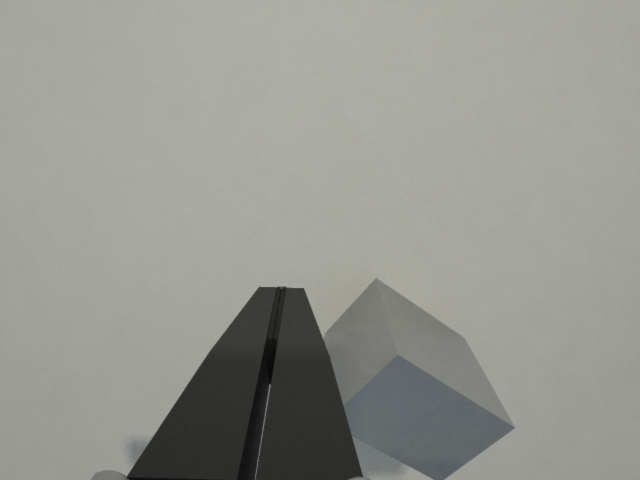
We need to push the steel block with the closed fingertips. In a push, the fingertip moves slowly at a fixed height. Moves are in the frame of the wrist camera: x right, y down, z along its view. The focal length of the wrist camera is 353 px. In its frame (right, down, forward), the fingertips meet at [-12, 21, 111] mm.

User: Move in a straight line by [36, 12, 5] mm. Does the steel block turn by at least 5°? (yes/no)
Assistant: yes

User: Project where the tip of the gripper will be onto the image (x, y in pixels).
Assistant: [393, 341]

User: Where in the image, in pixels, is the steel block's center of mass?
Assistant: [405, 373]

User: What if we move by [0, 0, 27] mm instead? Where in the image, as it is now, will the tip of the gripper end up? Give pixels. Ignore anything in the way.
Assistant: [289, 294]
